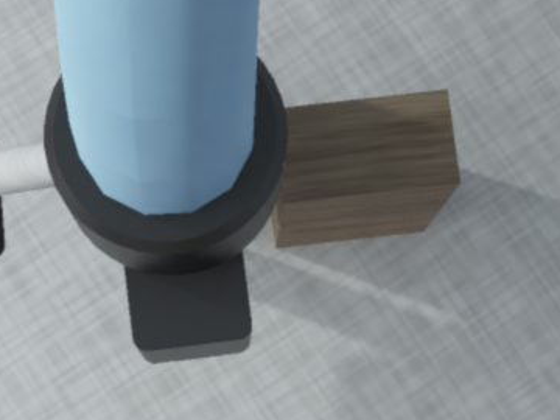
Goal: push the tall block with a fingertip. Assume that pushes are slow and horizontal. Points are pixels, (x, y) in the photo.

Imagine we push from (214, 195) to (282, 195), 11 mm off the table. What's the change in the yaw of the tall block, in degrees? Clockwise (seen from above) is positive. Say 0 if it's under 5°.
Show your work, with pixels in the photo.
In the photo, it goes mostly right.
The center of mass is at (354, 175). Projected to the push's height, it's at (346, 194).
The push's line passes through the center of mass.
Pushing right, through the center of mass, slides it with almost no turn.
Answer: 0
